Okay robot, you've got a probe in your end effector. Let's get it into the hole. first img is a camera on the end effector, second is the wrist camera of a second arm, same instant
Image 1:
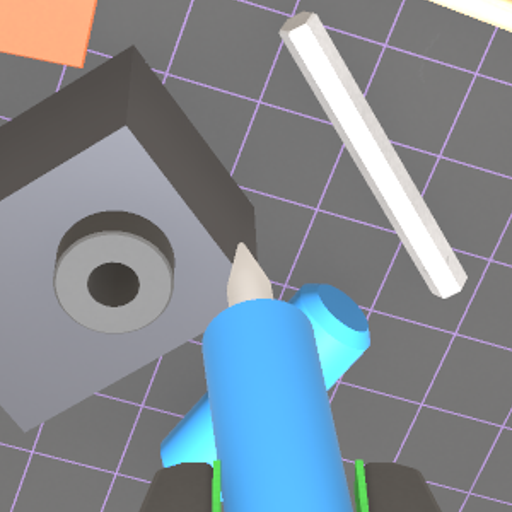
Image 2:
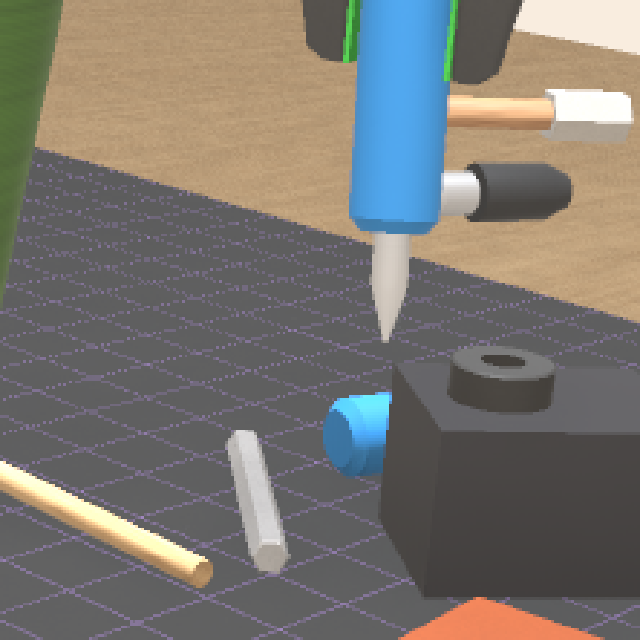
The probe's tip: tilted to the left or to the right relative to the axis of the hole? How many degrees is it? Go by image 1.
6° left
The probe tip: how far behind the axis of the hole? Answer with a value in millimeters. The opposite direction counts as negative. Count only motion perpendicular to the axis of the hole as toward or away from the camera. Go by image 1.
-7.8
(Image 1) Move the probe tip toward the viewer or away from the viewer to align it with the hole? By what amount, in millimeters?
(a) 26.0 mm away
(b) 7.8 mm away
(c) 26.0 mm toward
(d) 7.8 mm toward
b
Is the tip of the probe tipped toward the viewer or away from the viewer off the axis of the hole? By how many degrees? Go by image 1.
9° toward
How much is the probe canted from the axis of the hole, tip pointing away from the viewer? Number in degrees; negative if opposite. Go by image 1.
-9
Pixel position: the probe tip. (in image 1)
x=241, y=245
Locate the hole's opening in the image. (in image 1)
x=113, y=284
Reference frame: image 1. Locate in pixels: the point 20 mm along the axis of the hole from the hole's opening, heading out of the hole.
x=106, y=366
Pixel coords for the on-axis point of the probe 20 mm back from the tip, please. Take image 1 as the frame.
x=258, y=345
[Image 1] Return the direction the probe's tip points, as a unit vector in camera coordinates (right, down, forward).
[-0.11, -0.58, 0.81]
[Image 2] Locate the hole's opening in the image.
x=503, y=360
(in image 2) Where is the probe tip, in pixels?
x=385, y=341
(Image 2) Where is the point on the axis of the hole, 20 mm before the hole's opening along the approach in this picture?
x=519, y=237
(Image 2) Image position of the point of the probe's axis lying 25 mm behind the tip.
x=396, y=181
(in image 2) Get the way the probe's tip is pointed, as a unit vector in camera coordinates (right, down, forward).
[-0.06, 0.96, 0.26]
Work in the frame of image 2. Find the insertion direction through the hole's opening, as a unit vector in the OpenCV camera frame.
[-0.08, 0.90, 0.43]
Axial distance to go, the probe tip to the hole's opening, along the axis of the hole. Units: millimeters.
1.6 mm
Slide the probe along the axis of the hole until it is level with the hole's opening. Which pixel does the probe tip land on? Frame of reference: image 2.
x=384, y=350
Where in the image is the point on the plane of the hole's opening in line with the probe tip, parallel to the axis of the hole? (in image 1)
x=240, y=239
